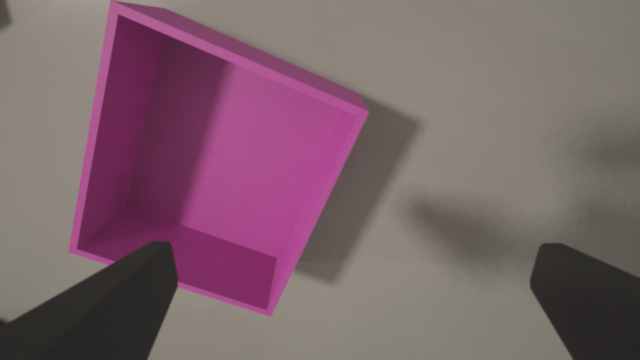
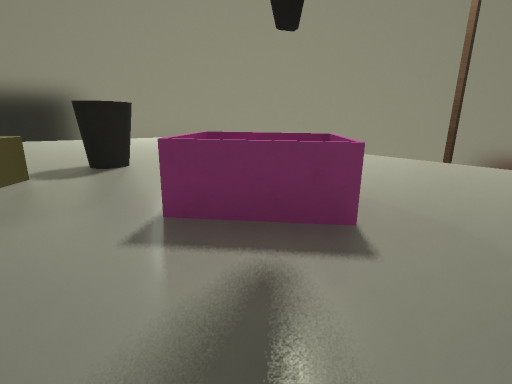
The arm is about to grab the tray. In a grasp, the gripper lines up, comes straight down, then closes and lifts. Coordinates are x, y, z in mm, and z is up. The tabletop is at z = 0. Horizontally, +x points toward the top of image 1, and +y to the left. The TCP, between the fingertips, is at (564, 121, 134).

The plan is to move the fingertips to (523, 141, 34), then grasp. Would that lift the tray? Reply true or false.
true

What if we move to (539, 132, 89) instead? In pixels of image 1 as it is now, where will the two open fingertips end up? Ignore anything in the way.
(199, 246) and (438, 247)

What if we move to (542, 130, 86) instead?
(204, 236) and (442, 237)

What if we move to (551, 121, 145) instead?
(165, 326) and (548, 328)
